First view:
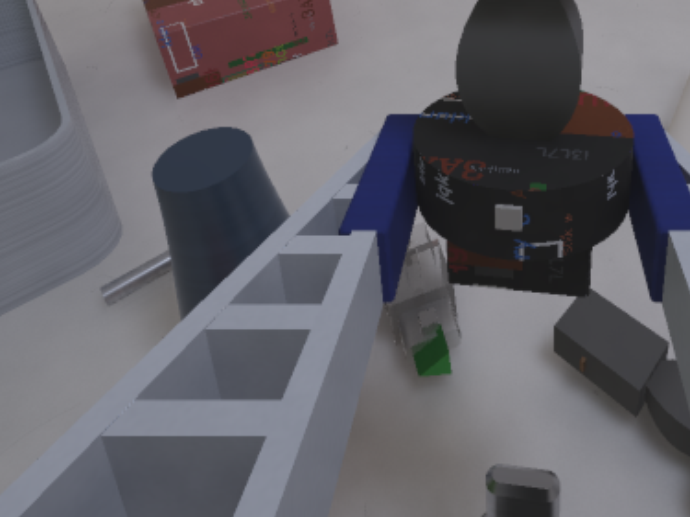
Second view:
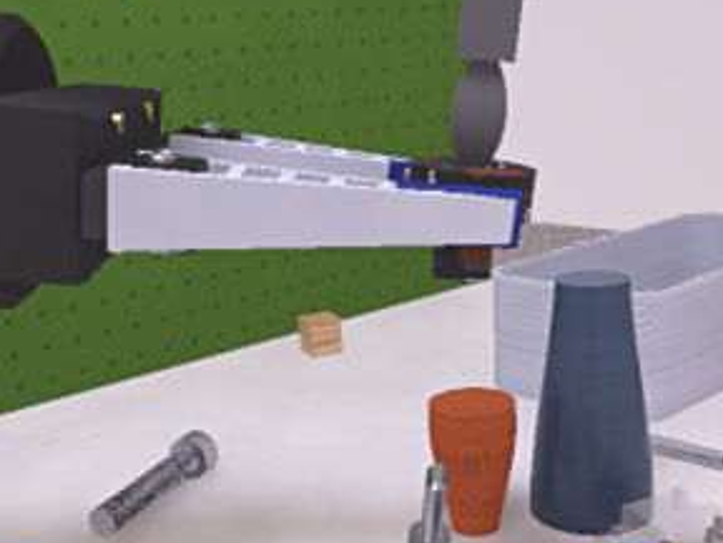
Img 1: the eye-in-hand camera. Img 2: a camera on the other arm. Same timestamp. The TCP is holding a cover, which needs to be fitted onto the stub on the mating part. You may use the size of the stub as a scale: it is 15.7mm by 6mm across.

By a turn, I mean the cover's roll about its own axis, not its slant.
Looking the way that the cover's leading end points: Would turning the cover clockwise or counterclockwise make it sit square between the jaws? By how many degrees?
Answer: 7° counterclockwise
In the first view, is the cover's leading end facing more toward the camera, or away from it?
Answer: Away
